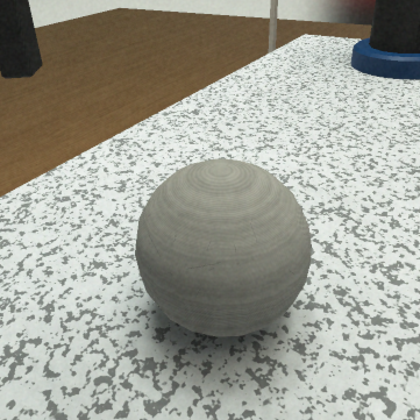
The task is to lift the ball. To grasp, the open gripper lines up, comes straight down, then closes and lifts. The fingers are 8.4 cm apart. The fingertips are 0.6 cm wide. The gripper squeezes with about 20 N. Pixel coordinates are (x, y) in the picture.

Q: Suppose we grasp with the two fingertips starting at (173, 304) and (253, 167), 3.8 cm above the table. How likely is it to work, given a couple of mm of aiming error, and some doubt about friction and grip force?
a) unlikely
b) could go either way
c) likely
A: c
